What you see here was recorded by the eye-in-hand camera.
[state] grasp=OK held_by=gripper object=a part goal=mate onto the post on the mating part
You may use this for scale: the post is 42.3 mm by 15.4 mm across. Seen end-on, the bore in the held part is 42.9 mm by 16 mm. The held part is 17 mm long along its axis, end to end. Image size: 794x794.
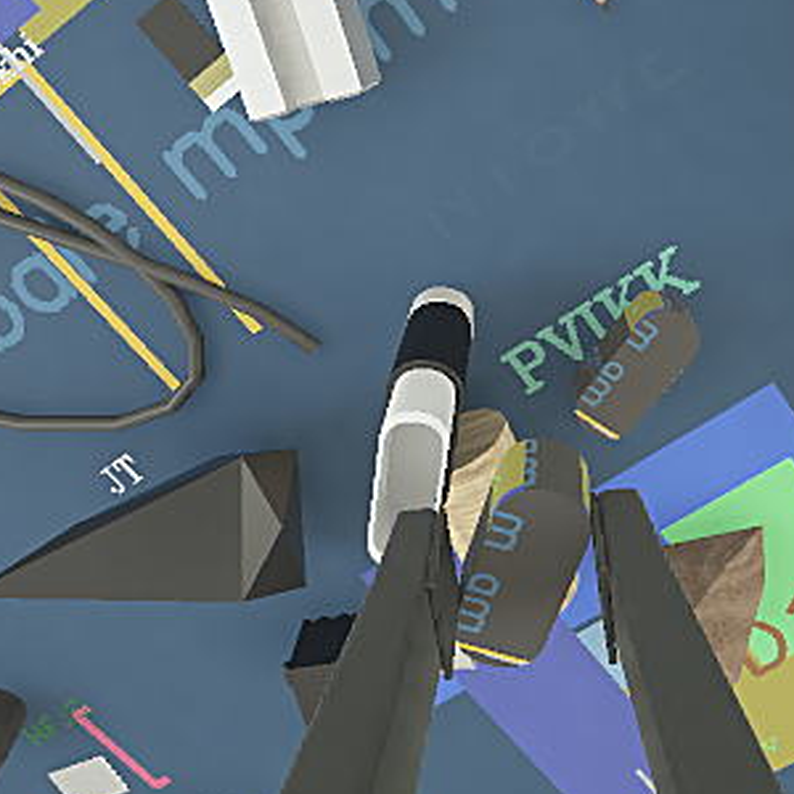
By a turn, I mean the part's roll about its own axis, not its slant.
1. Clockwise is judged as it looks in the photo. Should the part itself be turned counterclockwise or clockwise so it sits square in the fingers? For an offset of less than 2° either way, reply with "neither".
Counterclockwise

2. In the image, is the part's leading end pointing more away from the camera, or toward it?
Away

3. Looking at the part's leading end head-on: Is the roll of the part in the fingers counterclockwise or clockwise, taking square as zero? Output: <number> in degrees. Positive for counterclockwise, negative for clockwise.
24.0

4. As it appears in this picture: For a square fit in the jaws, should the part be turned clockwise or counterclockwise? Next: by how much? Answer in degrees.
24.0° counterclockwise
